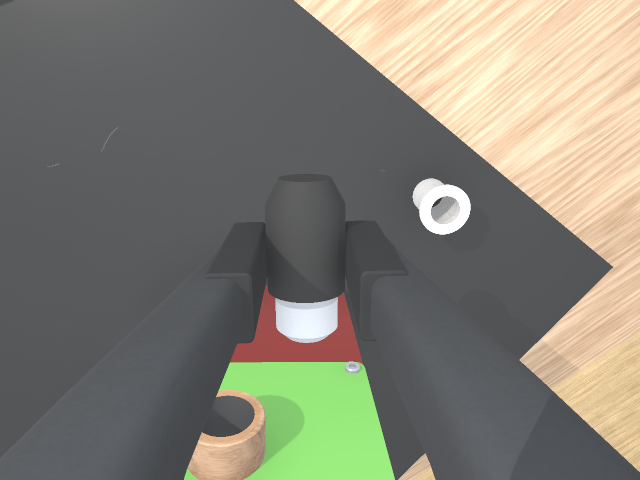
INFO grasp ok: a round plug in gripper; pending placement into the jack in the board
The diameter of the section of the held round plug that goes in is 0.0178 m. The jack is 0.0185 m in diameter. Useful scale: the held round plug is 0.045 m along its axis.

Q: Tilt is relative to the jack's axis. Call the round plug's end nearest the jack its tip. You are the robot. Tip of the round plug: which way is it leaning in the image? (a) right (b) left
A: a

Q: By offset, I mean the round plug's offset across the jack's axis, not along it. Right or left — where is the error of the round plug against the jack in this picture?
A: Right

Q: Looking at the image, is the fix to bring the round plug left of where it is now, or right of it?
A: The fix is to bring it left.

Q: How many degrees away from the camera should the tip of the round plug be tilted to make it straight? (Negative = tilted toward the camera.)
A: 5°

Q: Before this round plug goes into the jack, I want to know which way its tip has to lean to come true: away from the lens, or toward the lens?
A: Away from the lens
